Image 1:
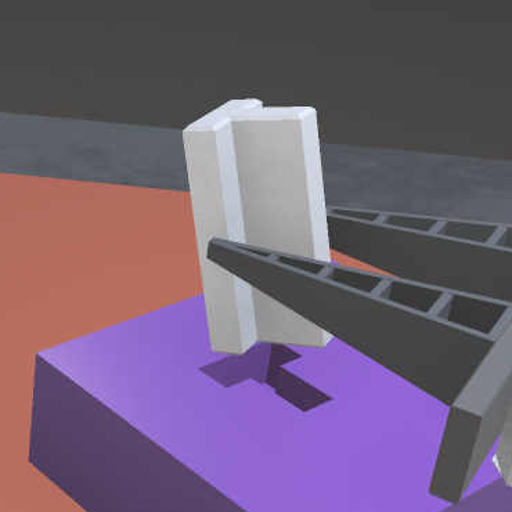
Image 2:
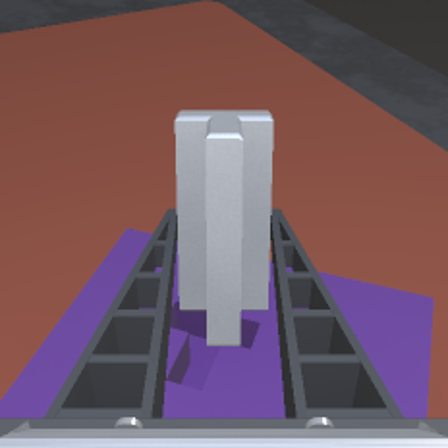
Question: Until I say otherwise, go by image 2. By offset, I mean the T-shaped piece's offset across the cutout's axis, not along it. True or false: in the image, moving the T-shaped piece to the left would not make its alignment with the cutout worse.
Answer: True

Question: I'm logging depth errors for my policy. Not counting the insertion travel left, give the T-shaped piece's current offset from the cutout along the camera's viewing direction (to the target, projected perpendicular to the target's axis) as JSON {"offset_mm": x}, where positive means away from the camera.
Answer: {"offset_mm": 2.6}

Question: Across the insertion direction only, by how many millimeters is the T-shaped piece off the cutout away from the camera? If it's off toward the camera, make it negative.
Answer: +2.6 mm

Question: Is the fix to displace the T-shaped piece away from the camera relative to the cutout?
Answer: No

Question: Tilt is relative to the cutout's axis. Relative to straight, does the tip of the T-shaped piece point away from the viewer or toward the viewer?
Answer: toward

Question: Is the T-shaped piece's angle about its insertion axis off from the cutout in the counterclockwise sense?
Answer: Yes.

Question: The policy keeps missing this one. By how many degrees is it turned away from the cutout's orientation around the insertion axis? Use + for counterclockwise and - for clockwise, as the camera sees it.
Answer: 19°
